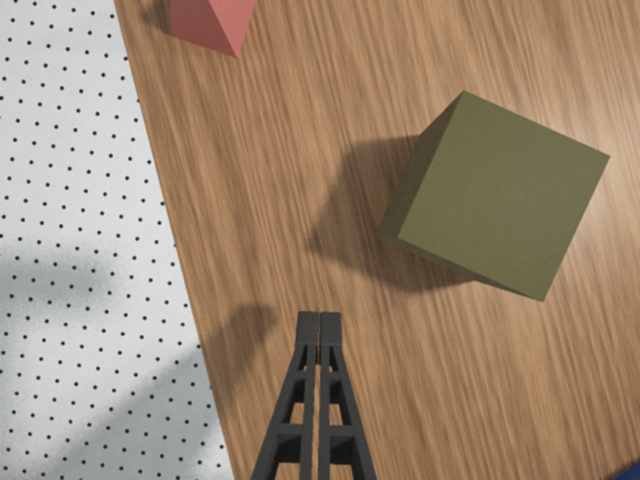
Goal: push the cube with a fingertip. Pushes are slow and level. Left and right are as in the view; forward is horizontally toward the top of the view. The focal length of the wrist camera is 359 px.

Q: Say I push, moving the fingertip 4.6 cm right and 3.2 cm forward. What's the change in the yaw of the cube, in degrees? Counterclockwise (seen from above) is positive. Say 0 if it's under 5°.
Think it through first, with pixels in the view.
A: The push goes from (319, 322) to (444, 235).
In the view, it goes mostly right.
The center of mass is at (470, 203). Projected to the push's height, it's at (490, 199).
The push's line passes through the center of mass.
Pushing right, through the center of mass, slides it with almost no turn.
Answer: 0

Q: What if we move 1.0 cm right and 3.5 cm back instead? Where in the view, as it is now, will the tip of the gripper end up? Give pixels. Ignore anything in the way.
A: (345, 414)

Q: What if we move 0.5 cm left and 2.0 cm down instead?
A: (308, 310)

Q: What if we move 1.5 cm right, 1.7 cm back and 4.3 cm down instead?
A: (349, 335)
